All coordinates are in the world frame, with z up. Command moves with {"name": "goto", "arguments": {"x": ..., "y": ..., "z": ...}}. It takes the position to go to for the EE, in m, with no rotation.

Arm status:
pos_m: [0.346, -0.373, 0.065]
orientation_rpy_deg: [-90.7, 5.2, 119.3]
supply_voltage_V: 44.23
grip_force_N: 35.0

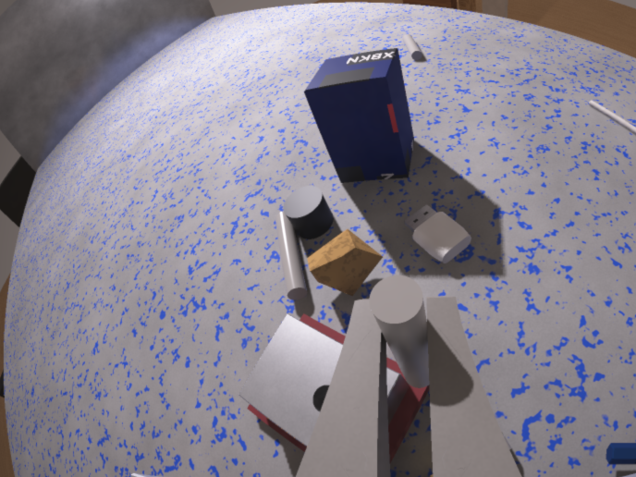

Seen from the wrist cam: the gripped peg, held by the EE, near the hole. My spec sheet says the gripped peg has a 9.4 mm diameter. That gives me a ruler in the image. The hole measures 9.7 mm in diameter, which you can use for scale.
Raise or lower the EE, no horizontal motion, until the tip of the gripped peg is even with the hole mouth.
{"name": "goto", "arguments": {"x": 0.346, "y": -0.373, "z": 0.063}}
